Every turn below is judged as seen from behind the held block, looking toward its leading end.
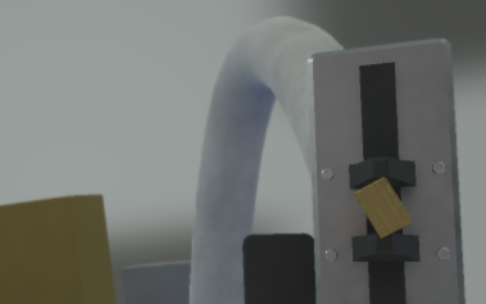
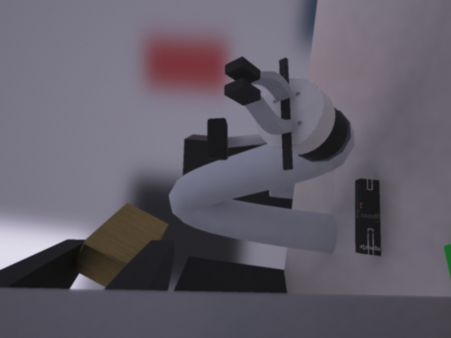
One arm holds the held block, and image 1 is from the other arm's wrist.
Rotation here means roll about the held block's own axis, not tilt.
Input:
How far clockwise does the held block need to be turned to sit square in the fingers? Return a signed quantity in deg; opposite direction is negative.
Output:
-27
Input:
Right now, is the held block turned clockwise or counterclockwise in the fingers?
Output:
Clockwise
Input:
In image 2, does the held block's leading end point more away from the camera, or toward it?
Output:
Away
